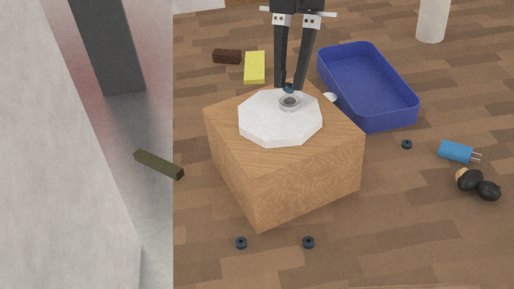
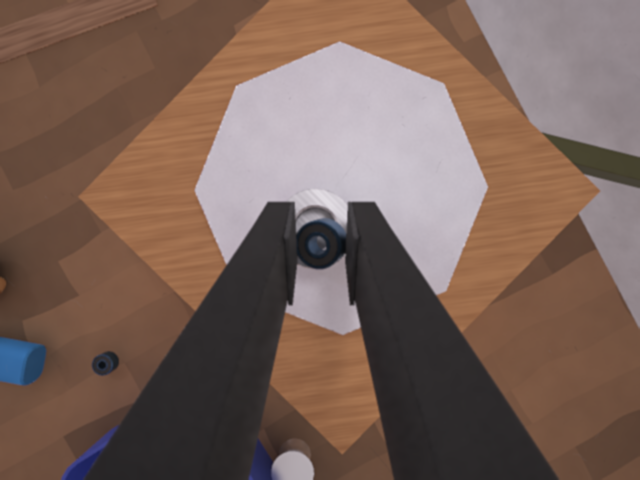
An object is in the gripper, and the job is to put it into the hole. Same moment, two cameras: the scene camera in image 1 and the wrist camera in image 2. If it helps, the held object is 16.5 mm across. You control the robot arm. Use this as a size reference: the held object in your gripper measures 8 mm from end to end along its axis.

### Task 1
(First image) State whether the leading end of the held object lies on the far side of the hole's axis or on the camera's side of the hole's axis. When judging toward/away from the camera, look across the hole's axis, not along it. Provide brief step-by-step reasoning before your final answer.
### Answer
Bottom at [288, 90], hole at [289, 100]
Gap along the axis ≈ 13.6 mm
Pushed straight in, it lands at [288, 98]
Its miss has a component of 2.6 px away from the camera
Scale that way ≈ 0.42 px/mm
Offset = 2.6 / 0.42 = 6.2 mm
=> Far side
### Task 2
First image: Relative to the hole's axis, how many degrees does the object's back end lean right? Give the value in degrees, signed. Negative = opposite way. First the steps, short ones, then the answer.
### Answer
Bottom at [288, 90]
10 mm back along its center line: [290, 84]
If it were straight, that would be at [287, 84]
The difference has a component of 2.7 px right
At about 0.73 px/mm, that's 2.7 / 0.73 = 3.7 mm
Its back end leans asin(3.7 / 10) = 22° that way, so its bottom points left
=> 22
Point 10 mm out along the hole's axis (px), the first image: [289, 94]
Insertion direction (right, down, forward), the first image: [0.08, 0.74, 0.67]
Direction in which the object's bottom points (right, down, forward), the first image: [-0.30, 0.74, 0.60]
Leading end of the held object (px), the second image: [325, 241]
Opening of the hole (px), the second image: [315, 228]
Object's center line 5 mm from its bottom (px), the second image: [320, 243]
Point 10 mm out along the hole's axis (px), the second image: [314, 227]
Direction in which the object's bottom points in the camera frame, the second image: [0.33, -0.17, 0.93]
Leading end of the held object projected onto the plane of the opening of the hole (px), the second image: [324, 241]
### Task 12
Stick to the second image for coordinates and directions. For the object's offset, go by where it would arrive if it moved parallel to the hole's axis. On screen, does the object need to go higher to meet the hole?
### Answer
Yes
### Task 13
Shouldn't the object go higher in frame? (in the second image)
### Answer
Yes
